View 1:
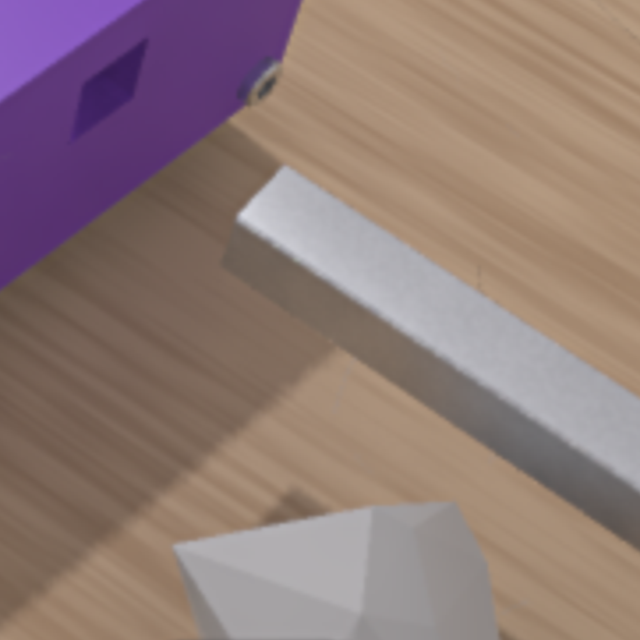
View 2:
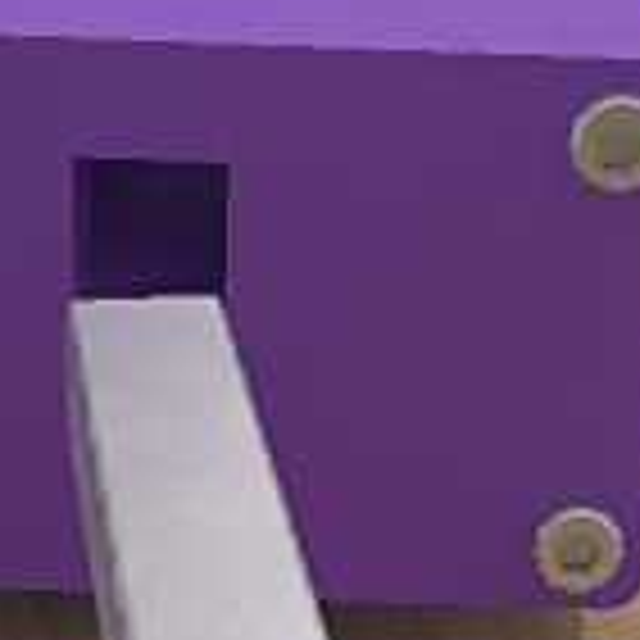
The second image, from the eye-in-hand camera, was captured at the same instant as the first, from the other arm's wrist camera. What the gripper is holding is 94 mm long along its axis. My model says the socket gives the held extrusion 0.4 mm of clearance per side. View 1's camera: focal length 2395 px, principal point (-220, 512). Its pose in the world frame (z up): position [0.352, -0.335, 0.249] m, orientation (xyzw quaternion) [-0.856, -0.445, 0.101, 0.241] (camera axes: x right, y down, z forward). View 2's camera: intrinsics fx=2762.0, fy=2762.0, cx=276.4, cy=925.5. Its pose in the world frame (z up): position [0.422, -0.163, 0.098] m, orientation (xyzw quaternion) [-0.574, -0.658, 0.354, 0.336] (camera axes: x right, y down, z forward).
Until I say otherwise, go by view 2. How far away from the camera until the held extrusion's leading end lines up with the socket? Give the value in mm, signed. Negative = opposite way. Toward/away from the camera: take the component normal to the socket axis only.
-1.7
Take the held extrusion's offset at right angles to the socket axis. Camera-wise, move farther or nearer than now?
Nearer
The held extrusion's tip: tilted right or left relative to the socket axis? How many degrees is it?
left, 7.6 degrees
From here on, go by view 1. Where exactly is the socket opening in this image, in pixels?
(108, 90)
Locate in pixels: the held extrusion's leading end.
(252, 215)
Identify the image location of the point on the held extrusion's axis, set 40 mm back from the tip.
(555, 418)
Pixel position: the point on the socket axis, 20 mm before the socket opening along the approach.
(236, 196)
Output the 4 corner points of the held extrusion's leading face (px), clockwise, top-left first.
(287, 162), (268, 214), (218, 268), (236, 217)
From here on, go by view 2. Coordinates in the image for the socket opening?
(149, 236)
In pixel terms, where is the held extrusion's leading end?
(145, 374)
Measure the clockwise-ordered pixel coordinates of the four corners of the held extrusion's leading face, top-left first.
(64, 301), (222, 295), (223, 443), (70, 450)
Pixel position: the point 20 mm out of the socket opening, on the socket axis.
(136, 333)
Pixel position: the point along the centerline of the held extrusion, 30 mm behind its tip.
(193, 576)
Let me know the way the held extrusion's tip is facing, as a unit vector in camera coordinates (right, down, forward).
[-0.13, -0.54, 0.83]
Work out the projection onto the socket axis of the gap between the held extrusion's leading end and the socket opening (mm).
22.3 mm
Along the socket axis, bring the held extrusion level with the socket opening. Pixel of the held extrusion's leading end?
(159, 262)
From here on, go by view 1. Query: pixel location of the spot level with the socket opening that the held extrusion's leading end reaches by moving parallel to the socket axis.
(110, 98)
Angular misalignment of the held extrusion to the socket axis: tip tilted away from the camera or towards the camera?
towards
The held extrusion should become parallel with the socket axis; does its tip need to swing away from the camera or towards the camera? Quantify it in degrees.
away, 5.2 degrees
